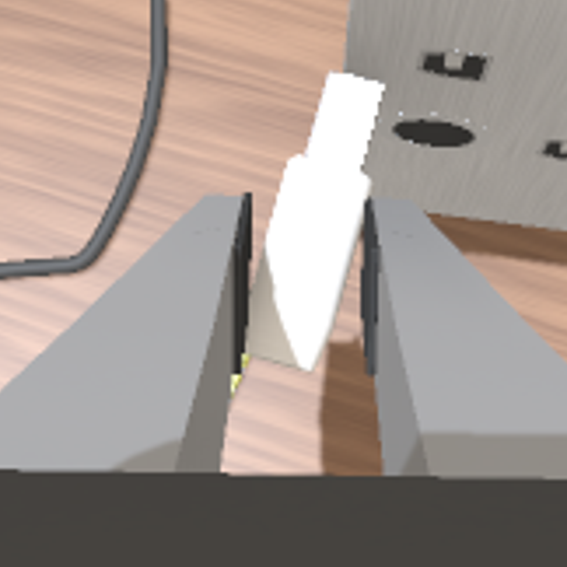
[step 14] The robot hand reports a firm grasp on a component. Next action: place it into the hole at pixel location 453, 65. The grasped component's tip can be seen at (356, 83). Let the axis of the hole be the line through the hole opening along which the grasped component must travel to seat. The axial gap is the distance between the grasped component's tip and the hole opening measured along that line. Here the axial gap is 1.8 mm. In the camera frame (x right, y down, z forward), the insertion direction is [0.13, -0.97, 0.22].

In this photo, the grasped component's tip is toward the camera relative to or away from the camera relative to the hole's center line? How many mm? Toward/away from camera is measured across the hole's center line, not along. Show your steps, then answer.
Tip at (356, 83), hole at (453, 65)
Gap along the axis ≈ 1.8 mm
Pushed straight in, it lands at (358, 70)
Its miss has a component of 16.7 px away from the camera
Scale that way ≈ 2.75 px/mm
Offset = 16.7 / 2.75 = 6.1 mm
Answer: Away, 6.1 mm

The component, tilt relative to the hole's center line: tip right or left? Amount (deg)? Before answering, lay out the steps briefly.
Tip at (356, 83)
30 mm back along its center line: (294, 302)
If it were straight, that would be at (327, 306)
The difference has a component of 34.4 px left
At about 7.83 px/mm, that's 34.4 / 7.83 = 4.4 mm
Its back end leans asin(4.4 / 30) = 8° that way, so its tip points right
Answer: Right, 8°

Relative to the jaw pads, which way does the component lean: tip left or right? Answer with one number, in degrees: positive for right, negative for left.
15
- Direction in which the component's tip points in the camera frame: [0.27, -0.96, 0.12]
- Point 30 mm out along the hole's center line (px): (427, 294)
